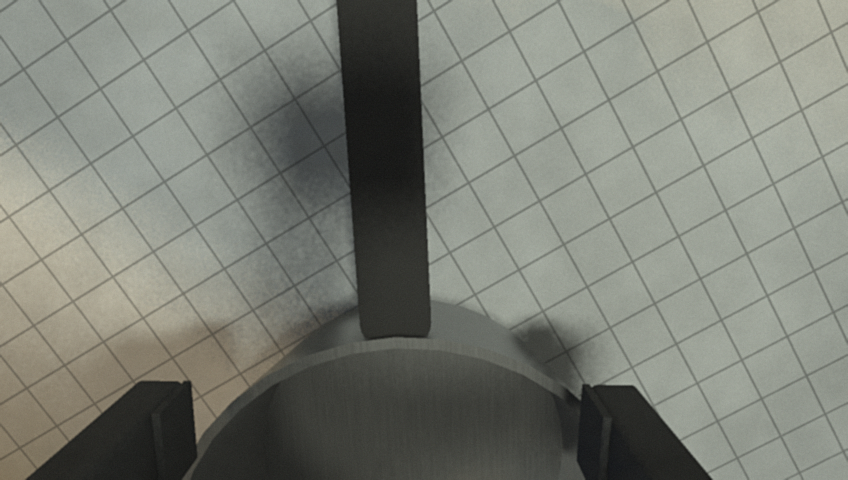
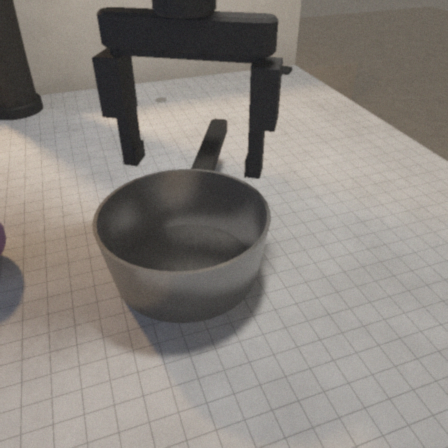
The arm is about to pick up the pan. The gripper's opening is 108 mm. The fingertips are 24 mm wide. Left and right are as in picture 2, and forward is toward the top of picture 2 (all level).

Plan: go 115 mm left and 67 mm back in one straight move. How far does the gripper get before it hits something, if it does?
All the way
